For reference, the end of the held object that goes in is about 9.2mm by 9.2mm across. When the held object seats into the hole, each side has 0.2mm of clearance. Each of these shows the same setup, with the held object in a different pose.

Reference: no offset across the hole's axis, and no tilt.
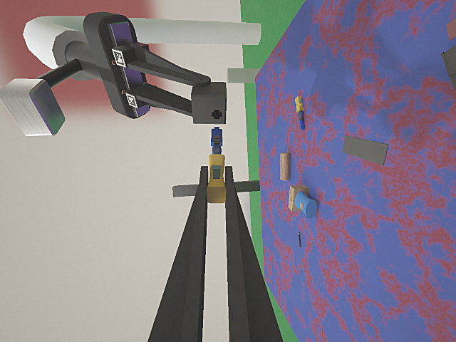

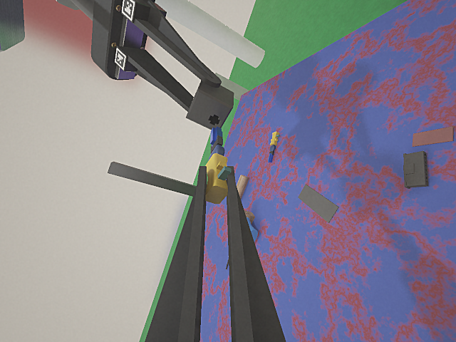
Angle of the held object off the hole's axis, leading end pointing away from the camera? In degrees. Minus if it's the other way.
-1
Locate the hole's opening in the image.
(214, 120)
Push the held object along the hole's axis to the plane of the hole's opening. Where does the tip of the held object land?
(217, 124)

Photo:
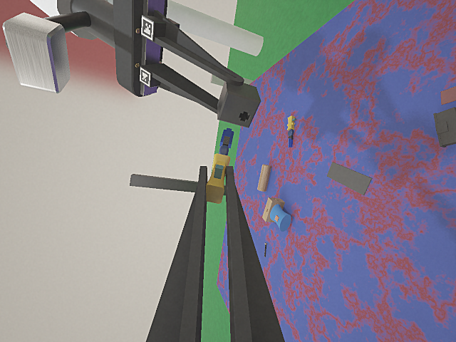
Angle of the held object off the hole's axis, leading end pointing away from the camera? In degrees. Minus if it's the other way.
3
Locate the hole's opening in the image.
(244, 116)
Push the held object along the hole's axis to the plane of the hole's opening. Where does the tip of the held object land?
(227, 118)

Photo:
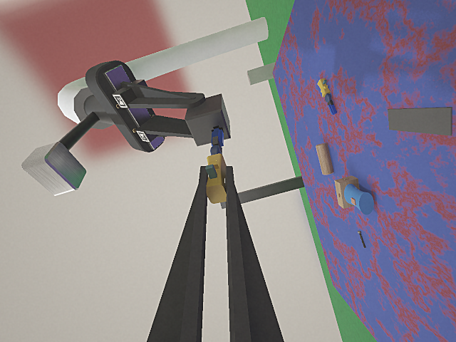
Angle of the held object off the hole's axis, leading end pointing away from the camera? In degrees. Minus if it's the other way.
0
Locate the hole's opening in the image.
(217, 131)
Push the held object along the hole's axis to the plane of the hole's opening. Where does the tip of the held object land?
(217, 131)

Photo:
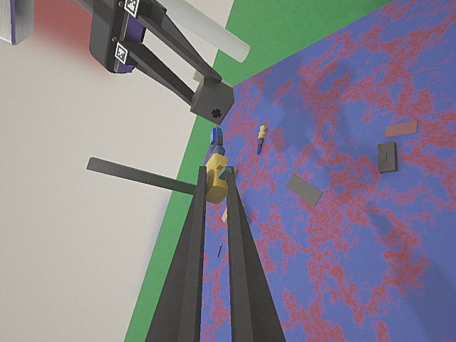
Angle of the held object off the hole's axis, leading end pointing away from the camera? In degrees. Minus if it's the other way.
0
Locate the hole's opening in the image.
(216, 113)
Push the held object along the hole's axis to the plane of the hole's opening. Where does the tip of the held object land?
(216, 113)
